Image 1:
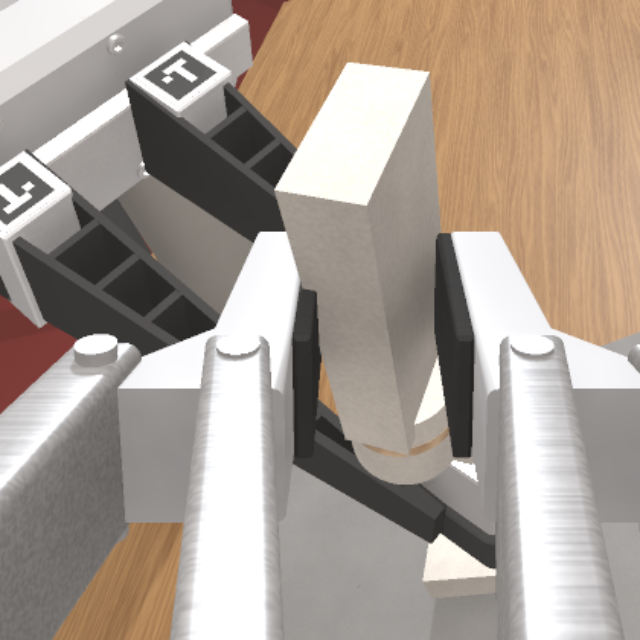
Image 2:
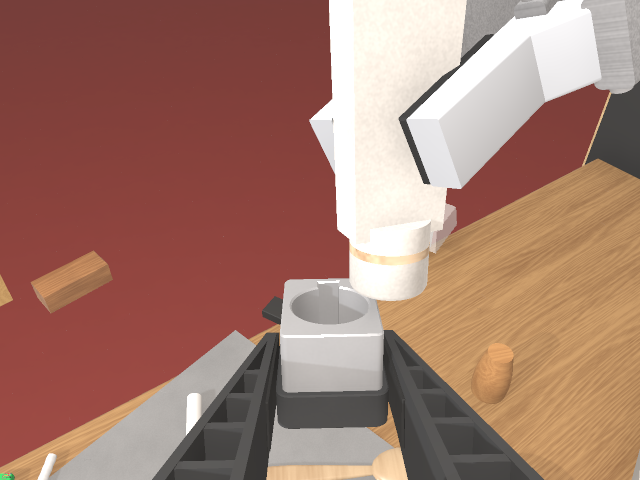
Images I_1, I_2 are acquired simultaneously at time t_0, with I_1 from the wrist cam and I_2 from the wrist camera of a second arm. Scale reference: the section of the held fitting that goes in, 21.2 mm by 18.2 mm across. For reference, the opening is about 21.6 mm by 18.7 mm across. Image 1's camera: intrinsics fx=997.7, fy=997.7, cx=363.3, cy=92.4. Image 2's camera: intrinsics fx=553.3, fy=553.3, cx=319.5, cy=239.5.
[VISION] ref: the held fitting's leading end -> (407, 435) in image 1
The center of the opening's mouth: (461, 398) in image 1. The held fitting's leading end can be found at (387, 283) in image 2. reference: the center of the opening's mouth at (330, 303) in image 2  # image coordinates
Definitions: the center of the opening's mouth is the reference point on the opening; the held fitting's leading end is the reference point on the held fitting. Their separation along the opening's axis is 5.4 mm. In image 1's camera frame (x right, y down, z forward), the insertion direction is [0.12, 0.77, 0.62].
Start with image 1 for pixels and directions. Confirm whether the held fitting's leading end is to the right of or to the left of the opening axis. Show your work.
Tip at (407, 435), opening at (461, 398)
Gap along the axis ≈ 5.4 mm
Pushed straight in, it lands at (410, 453)
Its miss has a component of 58.2 px left
Scale that way ≈ 5.82 px/mm
Offset = 58.2 / 5.82 = 10.0 mm
Answer: left

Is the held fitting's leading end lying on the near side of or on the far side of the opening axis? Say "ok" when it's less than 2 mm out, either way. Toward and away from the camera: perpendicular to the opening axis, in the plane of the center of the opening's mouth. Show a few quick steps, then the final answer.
Image 1: tip at (407, 435), opening at (461, 398)
Image 2: tip at (387, 283), opening at (330, 303)
Let g be the gap along the axis, d the offset away from image 1's camera, and s the offset to the right in image 1
s ≈ -10.0 mm
In image 1 it looks -5.2 mm out along the axis: 0.56 g + 0.83 d + 0.04 s = -5.2
In image 2 it looks 4.7 mm out along the axis: 0.88 g - 0.34 d + 0.33 s = 4.7
Solving: g = 5.4 mm, d = -9.5 mm
Answer: near side

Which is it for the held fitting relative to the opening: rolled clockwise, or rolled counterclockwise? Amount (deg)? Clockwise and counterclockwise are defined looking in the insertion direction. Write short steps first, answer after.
Across its tip, its midline runs from (350, 421) to (466, 450)
Matched to the opening, that would run from (361, 404) to (456, 469)
So it's rolled about 21° counterclockwise
Answer: counterclockwise, 21°
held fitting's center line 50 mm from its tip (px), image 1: (372, 226)
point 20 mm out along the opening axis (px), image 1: (454, 326)
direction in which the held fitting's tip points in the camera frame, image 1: [0.12, 0.77, 0.62]
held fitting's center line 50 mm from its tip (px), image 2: (395, 62)
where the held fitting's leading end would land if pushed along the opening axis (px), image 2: (387, 303)
